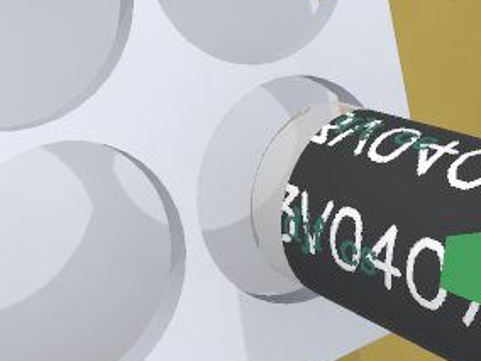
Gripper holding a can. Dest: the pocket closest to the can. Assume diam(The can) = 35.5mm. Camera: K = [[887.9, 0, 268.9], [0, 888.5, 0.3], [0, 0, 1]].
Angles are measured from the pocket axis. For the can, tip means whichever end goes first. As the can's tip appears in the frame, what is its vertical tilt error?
Tip tilted up

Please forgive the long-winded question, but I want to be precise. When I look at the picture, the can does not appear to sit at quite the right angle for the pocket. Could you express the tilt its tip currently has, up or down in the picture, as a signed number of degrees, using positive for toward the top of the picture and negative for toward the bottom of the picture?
+5°

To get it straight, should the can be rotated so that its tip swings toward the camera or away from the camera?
Away from the camera

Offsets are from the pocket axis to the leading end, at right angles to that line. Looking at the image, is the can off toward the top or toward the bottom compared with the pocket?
It's off toward the top of the image.

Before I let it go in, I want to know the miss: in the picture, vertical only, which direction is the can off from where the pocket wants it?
Up

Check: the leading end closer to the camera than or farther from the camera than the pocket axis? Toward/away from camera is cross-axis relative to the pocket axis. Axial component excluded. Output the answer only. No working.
farther

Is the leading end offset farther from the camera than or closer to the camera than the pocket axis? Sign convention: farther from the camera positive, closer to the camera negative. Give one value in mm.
1.3

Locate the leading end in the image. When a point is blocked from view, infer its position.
(314, 187)

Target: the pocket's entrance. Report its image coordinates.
(298, 188)

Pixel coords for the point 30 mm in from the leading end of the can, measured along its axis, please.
(431, 232)

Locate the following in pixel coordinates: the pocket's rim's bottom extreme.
(271, 302)

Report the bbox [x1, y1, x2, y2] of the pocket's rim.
[197, 75, 388, 303]

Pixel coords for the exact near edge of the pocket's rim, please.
(201, 163)

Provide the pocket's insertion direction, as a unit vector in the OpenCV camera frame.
[-0.50, 0.05, 0.86]

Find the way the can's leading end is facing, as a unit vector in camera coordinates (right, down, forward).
[-0.63, -0.09, 0.77]

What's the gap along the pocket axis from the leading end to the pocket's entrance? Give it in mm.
3.5 mm

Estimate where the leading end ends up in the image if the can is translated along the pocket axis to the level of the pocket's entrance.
(304, 185)

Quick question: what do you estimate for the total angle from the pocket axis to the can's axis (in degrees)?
12°
